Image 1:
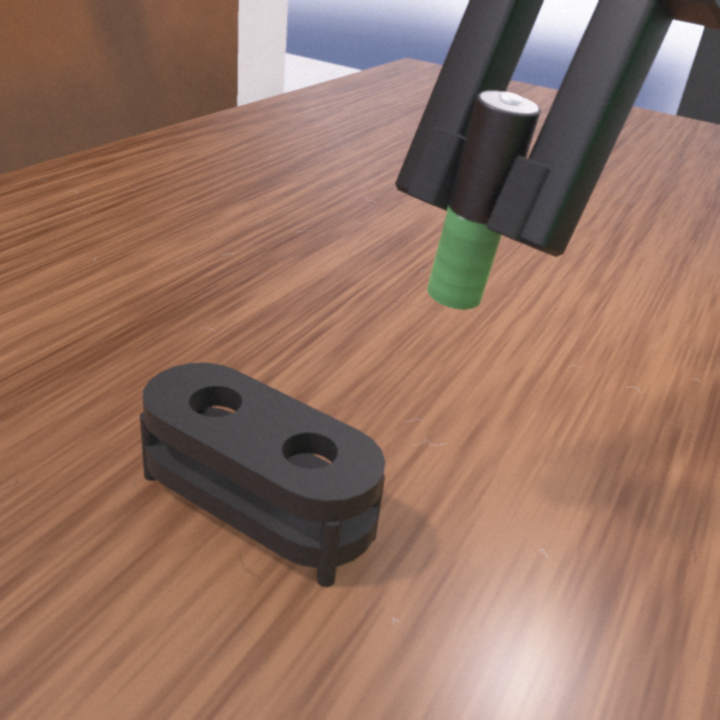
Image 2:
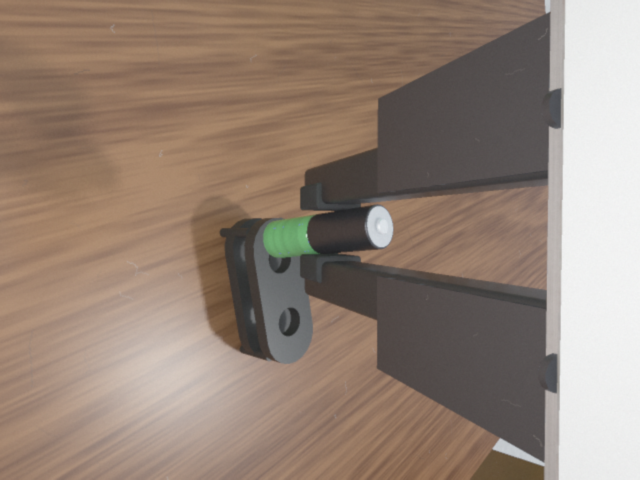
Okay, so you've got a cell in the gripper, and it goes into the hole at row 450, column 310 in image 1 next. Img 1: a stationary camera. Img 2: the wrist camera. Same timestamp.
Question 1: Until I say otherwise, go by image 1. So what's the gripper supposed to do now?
Swing the cell's rear end 5° left and 3° to the far side, pivoting on its leading end. Move the cell 31 mm left and 21 mm to the near side. Then push it straight in.
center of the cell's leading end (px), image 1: (453,295)
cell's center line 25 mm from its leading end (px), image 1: (479,206)
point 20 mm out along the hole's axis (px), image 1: (315,387)
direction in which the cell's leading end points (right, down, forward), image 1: [-0.17, 0.79, 0.59]
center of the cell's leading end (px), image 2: (277,239)
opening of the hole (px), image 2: (280,258)
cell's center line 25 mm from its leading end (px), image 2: (323,233)
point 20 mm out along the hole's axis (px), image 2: (308,260)
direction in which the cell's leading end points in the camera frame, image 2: [-0.71, 0.08, 0.70]
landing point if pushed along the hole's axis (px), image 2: (218,237)
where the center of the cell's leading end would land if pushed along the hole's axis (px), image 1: (430,418)

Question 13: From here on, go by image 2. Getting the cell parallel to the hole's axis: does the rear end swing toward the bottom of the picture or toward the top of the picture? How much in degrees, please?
down, 6°

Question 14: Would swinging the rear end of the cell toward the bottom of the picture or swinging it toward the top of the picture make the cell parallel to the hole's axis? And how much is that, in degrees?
down, 6°
